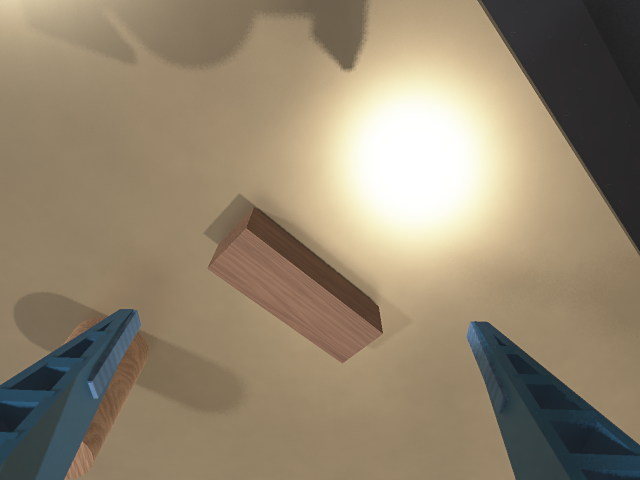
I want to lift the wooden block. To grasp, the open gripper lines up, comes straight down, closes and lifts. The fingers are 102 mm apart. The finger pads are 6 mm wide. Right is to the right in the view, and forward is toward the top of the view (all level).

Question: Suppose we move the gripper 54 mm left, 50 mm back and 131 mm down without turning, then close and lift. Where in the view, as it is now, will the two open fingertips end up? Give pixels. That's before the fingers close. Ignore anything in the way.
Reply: [156, 242] and [312, 247]

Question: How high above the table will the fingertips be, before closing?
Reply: 18 mm

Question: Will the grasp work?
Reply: No

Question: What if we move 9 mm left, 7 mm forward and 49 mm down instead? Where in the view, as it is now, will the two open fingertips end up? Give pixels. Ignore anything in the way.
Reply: [161, 224] and [412, 232]

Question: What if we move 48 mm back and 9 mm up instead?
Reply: [159, 440] and [450, 451]

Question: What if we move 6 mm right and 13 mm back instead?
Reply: [165, 347] and [478, 359]

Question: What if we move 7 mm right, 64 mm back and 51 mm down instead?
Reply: [222, 350] and [428, 357]

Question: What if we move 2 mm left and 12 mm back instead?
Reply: [142, 346] and [455, 357]

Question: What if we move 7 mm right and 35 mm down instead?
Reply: [194, 258] and [460, 267]

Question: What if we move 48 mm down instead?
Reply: [186, 240] and [434, 248]

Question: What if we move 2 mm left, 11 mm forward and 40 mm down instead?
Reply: [171, 226] and [438, 235]
